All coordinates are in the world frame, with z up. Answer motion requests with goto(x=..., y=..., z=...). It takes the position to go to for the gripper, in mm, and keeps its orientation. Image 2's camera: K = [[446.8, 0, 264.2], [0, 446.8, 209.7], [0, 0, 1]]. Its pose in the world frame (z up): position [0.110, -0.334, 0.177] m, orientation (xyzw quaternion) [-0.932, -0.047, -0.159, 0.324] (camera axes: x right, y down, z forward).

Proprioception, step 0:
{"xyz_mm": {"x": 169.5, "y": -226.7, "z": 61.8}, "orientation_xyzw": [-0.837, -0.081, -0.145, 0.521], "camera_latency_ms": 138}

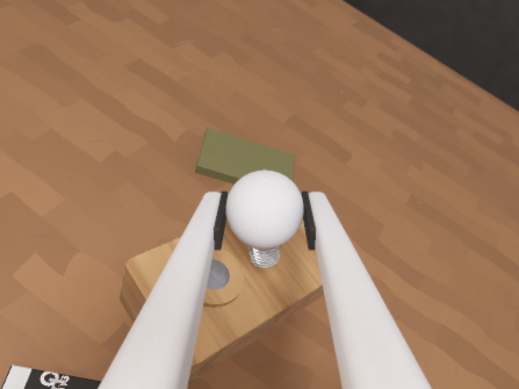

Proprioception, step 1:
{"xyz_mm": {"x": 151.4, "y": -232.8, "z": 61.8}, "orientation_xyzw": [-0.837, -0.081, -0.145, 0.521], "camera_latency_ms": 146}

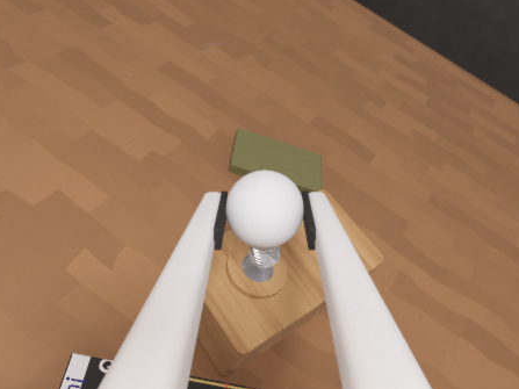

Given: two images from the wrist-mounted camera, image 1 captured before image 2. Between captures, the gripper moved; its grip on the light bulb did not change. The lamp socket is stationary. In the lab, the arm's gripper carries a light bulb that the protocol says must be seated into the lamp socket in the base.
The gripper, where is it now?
{"x": 151.4, "y": -232.8, "z": 61.8}
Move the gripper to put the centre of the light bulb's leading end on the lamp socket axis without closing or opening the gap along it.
goto(x=151.3, y=-233.3, z=61.8)
